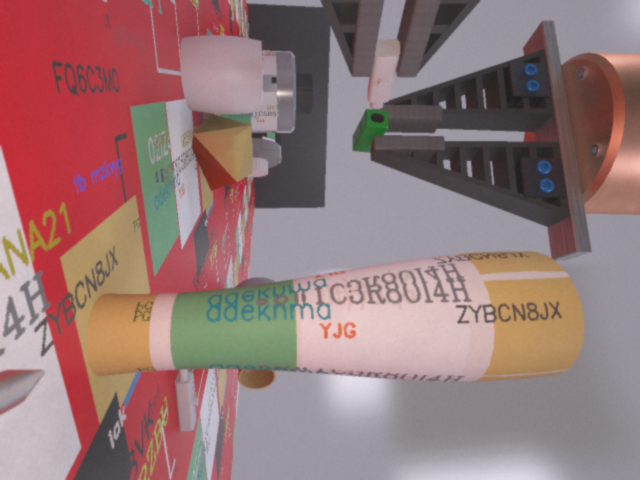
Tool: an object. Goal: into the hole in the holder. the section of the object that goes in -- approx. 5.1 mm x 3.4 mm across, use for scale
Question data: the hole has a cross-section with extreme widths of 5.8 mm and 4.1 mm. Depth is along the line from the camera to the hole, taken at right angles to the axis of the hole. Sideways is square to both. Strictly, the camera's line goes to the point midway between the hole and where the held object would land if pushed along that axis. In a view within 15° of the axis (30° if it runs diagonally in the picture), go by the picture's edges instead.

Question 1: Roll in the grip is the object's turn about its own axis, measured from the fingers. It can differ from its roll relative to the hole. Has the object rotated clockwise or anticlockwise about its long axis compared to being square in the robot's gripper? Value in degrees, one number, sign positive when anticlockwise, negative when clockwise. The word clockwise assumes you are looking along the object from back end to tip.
1
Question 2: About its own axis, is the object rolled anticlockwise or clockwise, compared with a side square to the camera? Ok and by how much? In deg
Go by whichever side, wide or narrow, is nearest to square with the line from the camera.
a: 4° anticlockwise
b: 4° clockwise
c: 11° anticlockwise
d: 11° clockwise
c
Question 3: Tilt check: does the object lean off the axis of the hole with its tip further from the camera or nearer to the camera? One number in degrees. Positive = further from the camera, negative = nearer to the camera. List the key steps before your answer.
Tip at [376, 105]
30 mm back along its center line: [386, 48]
If it were straight, that would be at [405, 49]
The difference has a component of 7.2 px nearer to the camera
At about 2.59 px/mm, that's 7.2 / 2.59 = 2.8 mm
Its back end leans asin(2.8 / 30) = 5° that way, so its tip points further from the camera
Final answer: 5
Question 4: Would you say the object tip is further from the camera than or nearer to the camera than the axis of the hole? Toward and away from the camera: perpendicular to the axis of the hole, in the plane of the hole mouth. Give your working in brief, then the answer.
Tip at [376, 105], hole at [377, 117]
Gap along the axis ≈ 10.3 mm
Pushed straight in, it lands at [368, 119]
Its miss has a component of 5.8 px nearer to the camera
Scale that way ≈ 2.08 px/mm
Offset = 5.8 / 2.08 = 2.8 mm
Final answer: nearer
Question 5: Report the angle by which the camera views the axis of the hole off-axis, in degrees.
36°
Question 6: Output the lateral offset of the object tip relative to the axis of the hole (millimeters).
3.9 mm
